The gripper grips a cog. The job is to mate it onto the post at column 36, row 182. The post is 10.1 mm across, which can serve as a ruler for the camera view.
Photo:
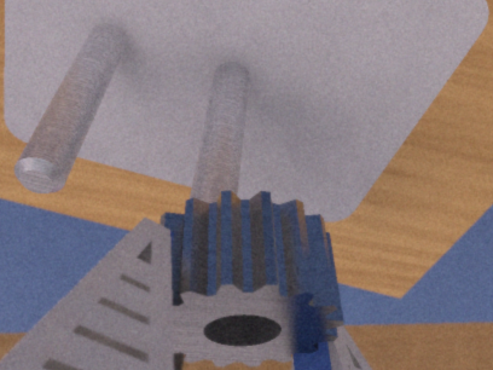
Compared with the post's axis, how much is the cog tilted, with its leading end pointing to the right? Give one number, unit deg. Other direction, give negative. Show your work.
Leading end at [240, 243]
10 mm back along its center line: [241, 295]
If it were straight, that would be at [235, 292]
The difference has a component of 7.5 px to the right
At about 5.89 px/mm, that's 7.5 / 5.89 = 1.3 mm
Its back end leans asin(1.3 / 10) = 7° that way, so its leading end points to the left
Answer: -7

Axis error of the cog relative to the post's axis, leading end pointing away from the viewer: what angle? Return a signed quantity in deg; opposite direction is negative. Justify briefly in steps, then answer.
Leading end at [240, 243]
10 mm back along its center line: [241, 295]
If it were straight, that would be at [235, 292]
The difference has a component of 2.3 px away from the viewer
At about 3.52 px/mm, that's 2.3 / 3.52 = 0.7 mm
Its back end leans asin(0.7 / 10) = 4° that way, so its leading end points toward the viewer
Answer: -4

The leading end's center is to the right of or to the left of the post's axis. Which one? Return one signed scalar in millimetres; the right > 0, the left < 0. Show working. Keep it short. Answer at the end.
Leading end at [240, 243], post at [36, 182]
Gap along the axis ≈ 9.6 mm
Pushed straight on, it lands at [243, 202]
Its miss has a component of 204.6 px to the right
Scale that way ≈ 5.2 px/mm
Offset = 204.6 / 5.2 = 39.3 mm
Answer: 39.3

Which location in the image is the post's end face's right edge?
[53, 186]

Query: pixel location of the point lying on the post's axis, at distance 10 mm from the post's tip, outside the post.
[16, 222]

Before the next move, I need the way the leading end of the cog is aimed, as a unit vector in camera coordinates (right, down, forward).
[-0.02, -0.73, 0.68]

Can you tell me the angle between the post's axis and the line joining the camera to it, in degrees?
53 degrees

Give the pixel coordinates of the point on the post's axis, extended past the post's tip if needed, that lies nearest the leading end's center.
[17, 221]

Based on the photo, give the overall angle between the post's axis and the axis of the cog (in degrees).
8 degrees
